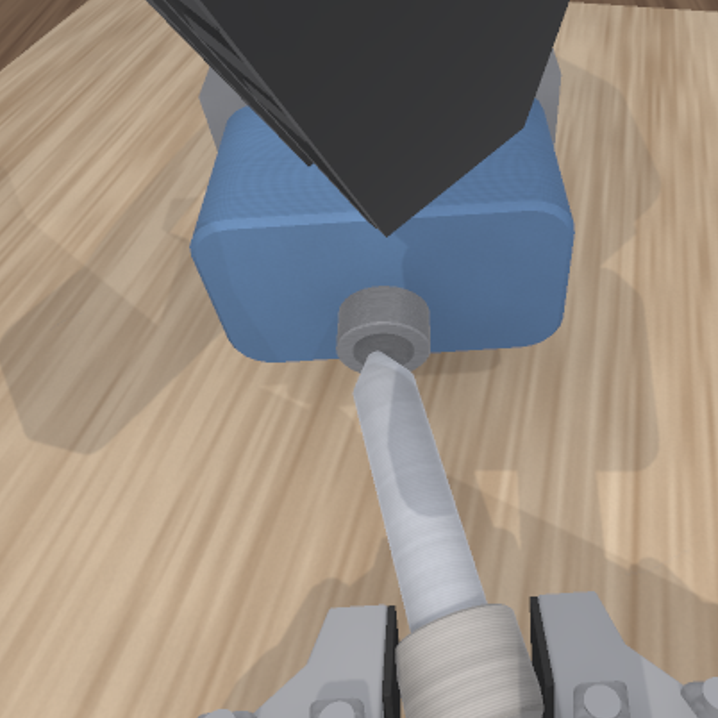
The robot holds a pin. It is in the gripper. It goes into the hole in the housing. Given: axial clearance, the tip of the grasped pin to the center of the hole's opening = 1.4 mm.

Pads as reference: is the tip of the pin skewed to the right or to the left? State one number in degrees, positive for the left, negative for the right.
15
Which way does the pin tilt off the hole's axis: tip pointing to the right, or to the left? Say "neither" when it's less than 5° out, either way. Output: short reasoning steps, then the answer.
Tip at [375, 356]
50 mm back along its center line: [447, 612]
If it were straight, that would be at [368, 628]
The difference has a component of 79.4 px to the right
At about 6.38 px/mm, that's 79.4 / 6.38 = 12.4 mm
Its back end leans asin(12.4 / 50) = 14° that way, so its tip points to the left
So: Left
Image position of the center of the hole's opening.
[383, 351]
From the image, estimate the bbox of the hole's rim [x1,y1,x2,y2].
[352, 333, 414, 369]
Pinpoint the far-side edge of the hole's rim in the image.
[383, 369]
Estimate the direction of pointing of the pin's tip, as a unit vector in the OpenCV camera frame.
[-0.29, -0.65, 0.70]
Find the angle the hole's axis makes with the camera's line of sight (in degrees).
56
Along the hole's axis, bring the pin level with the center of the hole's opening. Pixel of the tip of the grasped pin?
[375, 350]
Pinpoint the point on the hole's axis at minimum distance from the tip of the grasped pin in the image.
[383, 357]
